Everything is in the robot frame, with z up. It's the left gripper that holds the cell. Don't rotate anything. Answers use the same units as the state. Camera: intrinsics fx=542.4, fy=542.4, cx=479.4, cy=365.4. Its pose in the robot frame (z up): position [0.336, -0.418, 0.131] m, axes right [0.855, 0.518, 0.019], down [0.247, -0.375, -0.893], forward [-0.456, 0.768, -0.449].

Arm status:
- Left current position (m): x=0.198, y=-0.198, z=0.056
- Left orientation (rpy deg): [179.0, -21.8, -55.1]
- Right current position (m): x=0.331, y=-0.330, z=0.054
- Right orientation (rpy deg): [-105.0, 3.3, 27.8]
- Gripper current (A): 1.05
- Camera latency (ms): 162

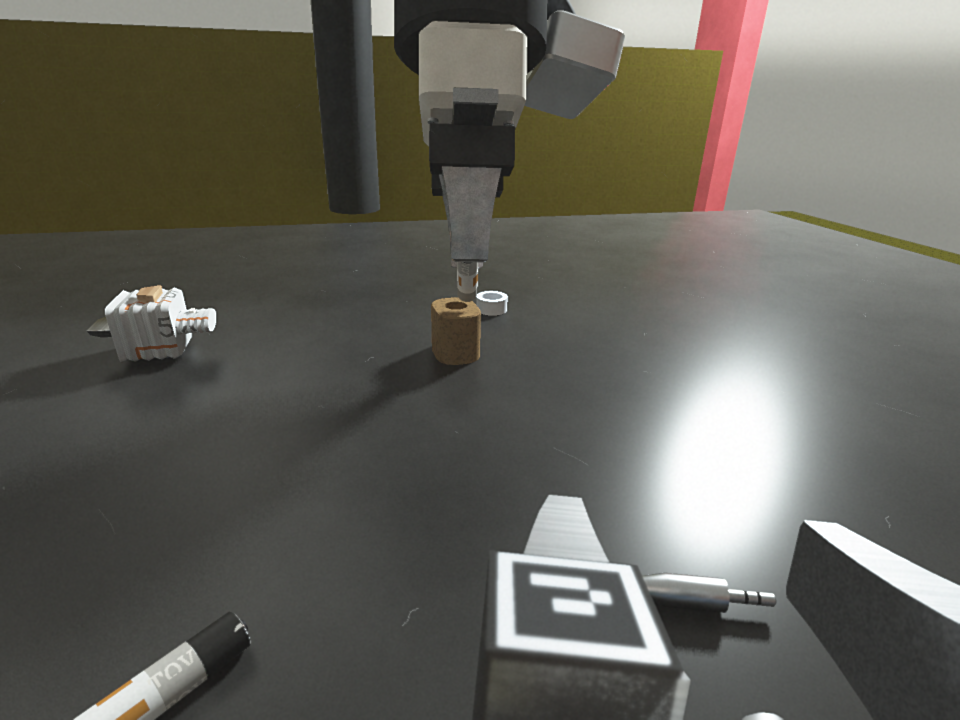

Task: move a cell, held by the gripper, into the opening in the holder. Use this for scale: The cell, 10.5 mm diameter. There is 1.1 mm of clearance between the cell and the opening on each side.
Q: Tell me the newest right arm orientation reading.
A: [-105.0, 3.3, 27.8]

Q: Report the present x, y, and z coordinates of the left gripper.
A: x=0.198, y=-0.198, z=0.056
